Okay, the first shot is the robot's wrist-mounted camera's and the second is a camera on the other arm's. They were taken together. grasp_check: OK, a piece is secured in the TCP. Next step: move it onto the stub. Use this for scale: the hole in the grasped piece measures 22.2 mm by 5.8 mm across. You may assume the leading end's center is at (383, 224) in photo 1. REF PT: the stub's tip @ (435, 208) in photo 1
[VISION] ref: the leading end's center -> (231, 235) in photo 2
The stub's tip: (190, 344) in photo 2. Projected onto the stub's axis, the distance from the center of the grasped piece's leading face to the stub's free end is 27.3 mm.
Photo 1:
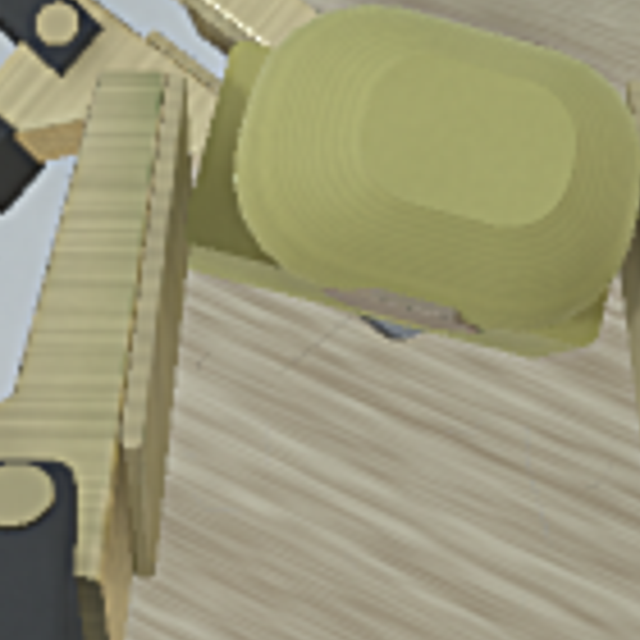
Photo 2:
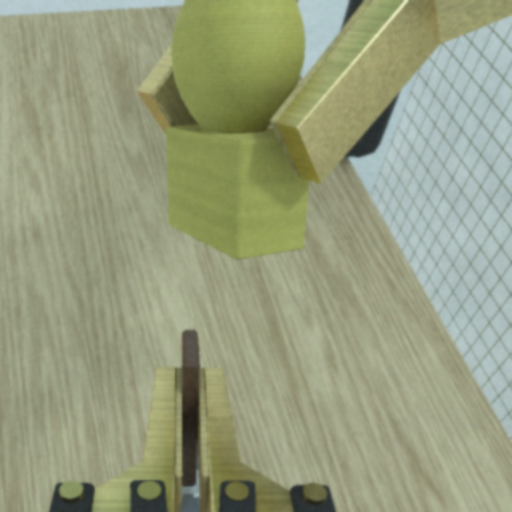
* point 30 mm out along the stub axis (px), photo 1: (478, 176)
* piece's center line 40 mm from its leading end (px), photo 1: (453, 156)
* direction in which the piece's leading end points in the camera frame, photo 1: [-0.14, 0.13, 0.98]
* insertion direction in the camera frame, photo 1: [-0.12, 0.10, 0.99]
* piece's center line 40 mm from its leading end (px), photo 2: (236, 13)
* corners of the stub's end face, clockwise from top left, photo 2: (185, 329), (194, 329), (196, 361), (186, 361)
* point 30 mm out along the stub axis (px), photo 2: (193, 218)
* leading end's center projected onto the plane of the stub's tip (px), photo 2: (224, 350)
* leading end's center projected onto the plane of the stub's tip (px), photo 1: (356, 247)
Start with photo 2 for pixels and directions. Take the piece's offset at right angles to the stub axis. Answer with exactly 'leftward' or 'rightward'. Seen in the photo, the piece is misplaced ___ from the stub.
rightward
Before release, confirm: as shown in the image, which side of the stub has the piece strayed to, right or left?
Right
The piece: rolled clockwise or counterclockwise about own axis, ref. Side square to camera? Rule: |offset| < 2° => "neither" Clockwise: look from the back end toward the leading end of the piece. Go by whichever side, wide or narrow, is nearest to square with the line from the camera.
counterclockwise
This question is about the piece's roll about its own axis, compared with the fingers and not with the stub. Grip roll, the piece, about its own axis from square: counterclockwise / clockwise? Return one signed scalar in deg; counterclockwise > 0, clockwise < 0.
-14
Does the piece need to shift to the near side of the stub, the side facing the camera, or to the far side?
far
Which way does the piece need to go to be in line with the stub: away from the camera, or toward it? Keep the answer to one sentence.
It needs to go away from the camera.
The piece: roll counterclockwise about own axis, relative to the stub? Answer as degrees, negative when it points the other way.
25
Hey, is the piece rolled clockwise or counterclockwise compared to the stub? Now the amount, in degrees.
counterclockwise, 25°
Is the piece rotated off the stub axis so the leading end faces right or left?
right
